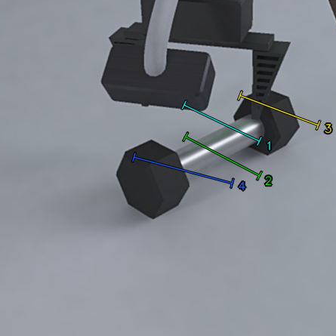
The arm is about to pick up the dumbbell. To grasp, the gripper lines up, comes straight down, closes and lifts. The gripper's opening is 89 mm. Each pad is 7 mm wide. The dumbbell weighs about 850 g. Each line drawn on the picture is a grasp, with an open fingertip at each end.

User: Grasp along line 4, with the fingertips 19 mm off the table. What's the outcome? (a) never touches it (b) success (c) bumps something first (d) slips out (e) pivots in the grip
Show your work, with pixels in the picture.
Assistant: Open fingertips: [133, 157] and [232, 183]
Way in: clear.
The fingers overlap it by 17 mm from their tips.
Width at the pads: 27 mm
Once gripped, the pads press on it about 15° from head-on.
Weight: about 850 g
Center of mass: [213, 148], 36 mm horizontally from the middle of where it's gripped
That's more twist than the pads can resist.
Answer: e
